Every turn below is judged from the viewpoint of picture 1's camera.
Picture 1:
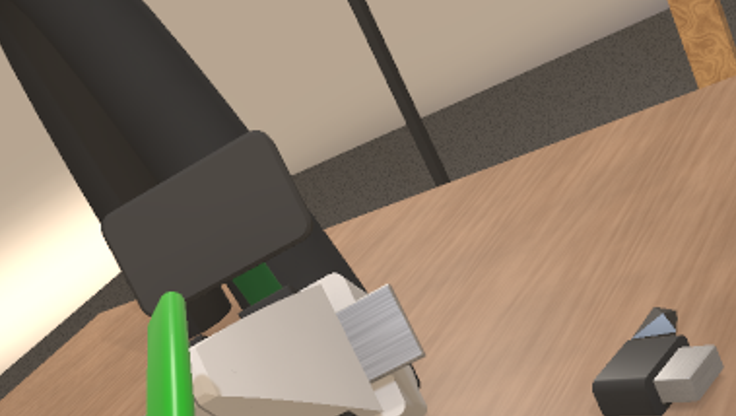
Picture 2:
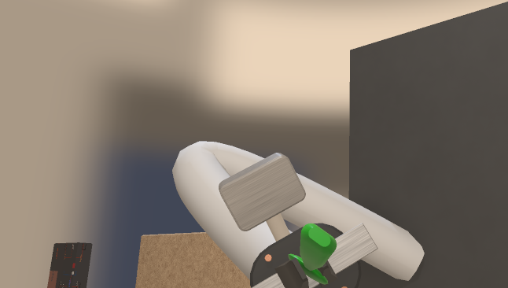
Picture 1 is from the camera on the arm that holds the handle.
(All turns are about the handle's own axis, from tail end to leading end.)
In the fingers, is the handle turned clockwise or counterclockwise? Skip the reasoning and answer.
Clockwise

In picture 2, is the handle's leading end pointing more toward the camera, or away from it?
Toward

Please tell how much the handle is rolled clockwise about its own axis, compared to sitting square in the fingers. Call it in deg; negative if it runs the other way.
25
